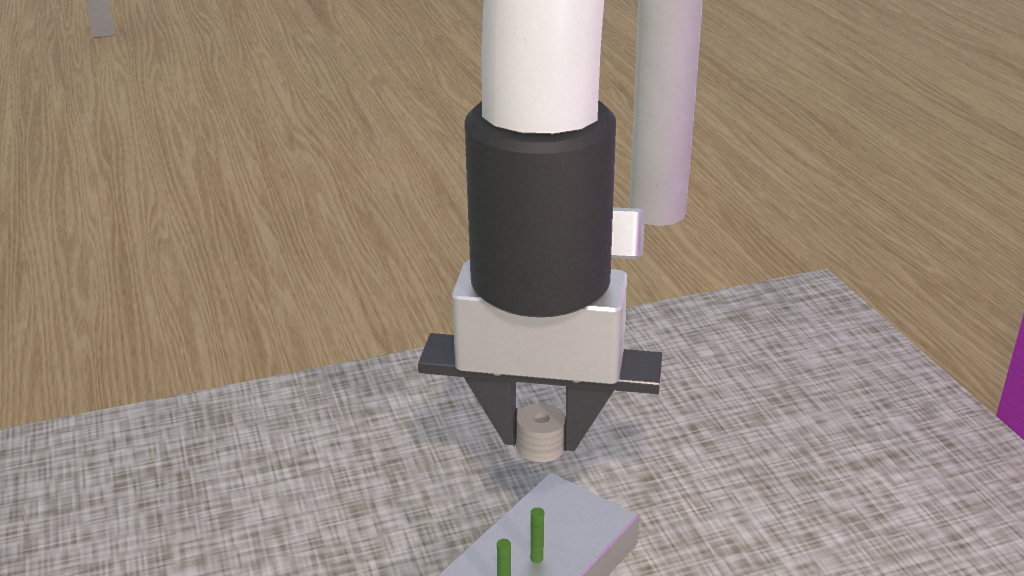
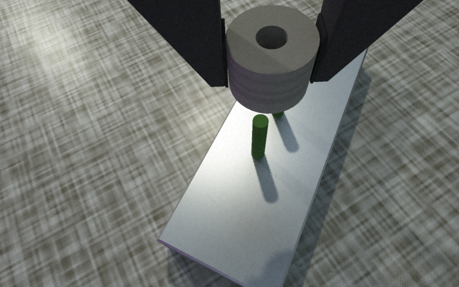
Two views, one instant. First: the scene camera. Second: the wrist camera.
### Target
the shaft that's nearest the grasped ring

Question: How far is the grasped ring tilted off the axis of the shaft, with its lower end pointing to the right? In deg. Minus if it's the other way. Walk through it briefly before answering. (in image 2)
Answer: Lower end at (268, 81)
10 mm back along its center line: (270, 56)
If it were straight, that would be at (270, 56)
The difference has a component of 0.5 px to the left
At about 3.92 px/mm, that's 0.5 / 3.92 = 0.1 mm
Its upper end leans asin(0.1 / 10) = 1° that way, so its lower end points to the right
So: 1
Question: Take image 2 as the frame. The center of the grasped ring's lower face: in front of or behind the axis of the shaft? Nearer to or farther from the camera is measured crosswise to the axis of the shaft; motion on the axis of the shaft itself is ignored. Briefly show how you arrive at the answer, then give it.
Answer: Image 2: lower end at (268, 81), shaft at (260, 120)
Image 1: lower end at (540, 446), shaft at (537, 511)
Let g be the gap along the axis, d the offset away from image 2's camera, and s the offset to the right in image 2
s ≈ 1.2 mm
In image 2 it looks 11.4 mm out along the axis: 0.53 g + 0.85 d - 0.01 s = 11.4
In image 1 it looks 29.3 mm out along the axis: 0.74 g - 0.65 d + 0.2 s = 29.3
Solving: g = 33.0 mm, d = -7.1 mm
So: In front
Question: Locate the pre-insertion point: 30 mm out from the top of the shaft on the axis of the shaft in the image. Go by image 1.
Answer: (538, 462)
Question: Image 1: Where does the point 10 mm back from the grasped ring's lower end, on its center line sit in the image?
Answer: (541, 429)
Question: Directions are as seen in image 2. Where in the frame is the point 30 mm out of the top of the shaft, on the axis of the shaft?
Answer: (265, 69)
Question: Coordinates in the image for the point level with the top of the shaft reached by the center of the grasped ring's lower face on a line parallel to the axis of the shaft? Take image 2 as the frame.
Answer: (262, 136)
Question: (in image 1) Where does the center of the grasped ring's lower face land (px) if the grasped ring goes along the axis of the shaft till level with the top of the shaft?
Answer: (539, 501)
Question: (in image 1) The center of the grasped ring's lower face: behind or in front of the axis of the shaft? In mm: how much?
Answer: 7.2 mm behind
